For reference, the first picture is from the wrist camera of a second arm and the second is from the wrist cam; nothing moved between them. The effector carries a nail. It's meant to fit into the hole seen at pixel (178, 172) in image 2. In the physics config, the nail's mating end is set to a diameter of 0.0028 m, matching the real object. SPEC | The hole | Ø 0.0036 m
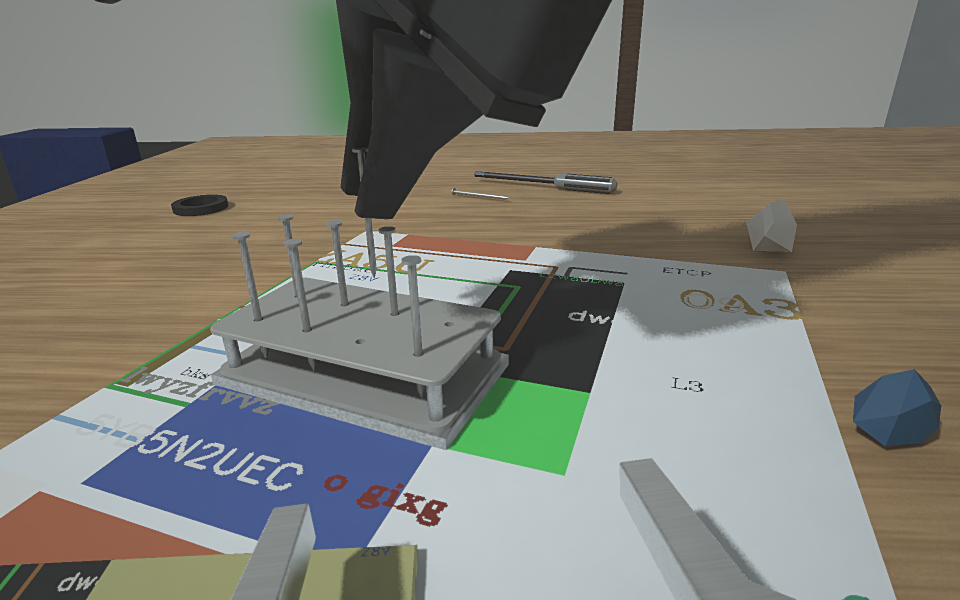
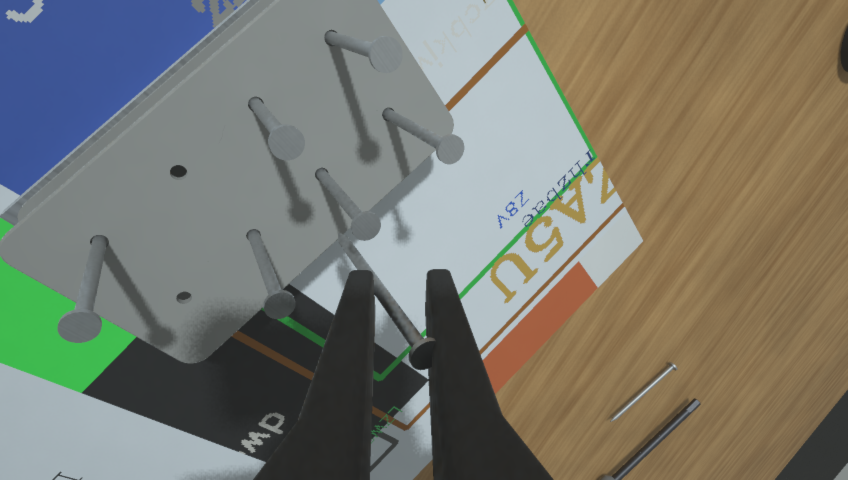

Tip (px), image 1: (374, 278)
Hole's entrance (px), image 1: (360, 341)
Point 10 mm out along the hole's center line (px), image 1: (357, 316)
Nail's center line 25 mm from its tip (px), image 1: (368, 219)
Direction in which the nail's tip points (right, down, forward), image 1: [0.02, 0.91, 0.42]
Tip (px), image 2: (338, 233)
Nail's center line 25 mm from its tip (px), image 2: (372, 280)
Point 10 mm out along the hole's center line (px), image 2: (180, 187)
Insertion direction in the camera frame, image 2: [-0.43, -0.41, 0.80]
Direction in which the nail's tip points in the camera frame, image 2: [-0.43, -0.41, 0.80]
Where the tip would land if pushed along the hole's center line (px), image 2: (330, 221)
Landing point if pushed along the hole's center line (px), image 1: (376, 295)
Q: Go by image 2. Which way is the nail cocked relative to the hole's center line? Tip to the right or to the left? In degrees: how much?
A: 0°
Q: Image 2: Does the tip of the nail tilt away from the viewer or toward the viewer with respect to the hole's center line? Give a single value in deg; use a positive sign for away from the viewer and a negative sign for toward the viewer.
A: 0
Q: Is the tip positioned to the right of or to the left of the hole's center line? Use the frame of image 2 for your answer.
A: Right
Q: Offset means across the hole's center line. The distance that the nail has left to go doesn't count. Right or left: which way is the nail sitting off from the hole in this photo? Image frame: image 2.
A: right
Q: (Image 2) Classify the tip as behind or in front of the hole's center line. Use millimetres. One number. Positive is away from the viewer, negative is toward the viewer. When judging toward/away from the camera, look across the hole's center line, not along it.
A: 27.2
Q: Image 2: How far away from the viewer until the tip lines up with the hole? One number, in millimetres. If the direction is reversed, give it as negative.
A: -27.2
